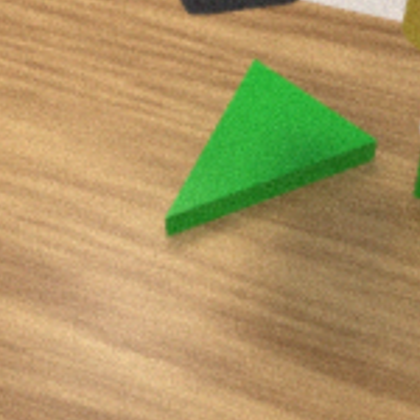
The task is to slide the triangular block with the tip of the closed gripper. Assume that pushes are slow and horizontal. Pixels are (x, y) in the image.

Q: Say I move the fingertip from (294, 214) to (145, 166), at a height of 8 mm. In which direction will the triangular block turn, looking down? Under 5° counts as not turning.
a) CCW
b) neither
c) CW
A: c

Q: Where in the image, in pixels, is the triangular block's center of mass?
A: (267, 144)

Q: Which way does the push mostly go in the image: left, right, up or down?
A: left
